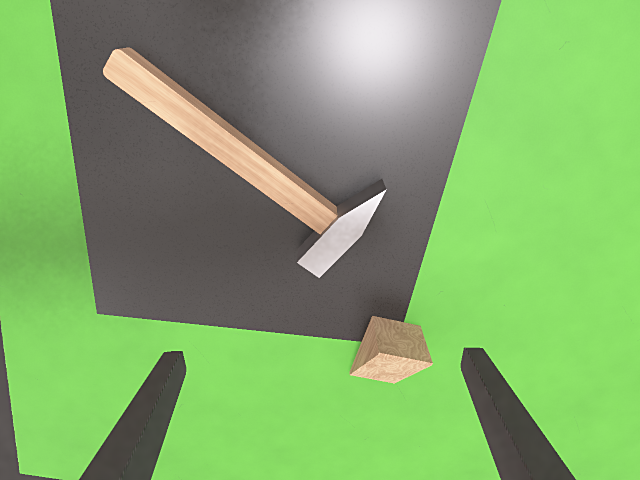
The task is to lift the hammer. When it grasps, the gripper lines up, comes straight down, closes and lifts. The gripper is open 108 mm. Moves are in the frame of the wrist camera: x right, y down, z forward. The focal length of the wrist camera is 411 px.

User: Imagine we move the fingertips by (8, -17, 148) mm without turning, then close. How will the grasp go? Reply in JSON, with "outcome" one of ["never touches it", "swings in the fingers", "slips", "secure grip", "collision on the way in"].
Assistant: {"outcome": "never touches it"}

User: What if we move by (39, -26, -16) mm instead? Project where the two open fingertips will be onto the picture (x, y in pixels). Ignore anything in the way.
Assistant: (280, 301) and (588, 296)

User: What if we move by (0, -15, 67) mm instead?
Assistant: (224, 297) and (420, 295)

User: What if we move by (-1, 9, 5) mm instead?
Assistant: (185, 380) and (454, 377)

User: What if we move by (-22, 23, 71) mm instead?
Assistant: (187, 365) and (379, 362)
